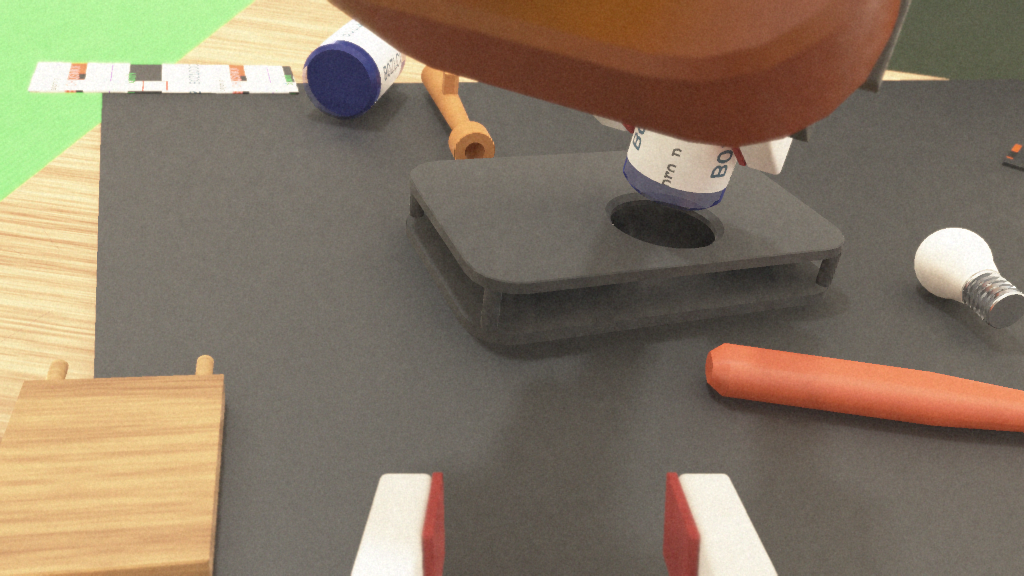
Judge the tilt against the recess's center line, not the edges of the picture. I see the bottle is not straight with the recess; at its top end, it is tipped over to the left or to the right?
It is tipped to the right.
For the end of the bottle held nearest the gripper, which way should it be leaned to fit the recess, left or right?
left
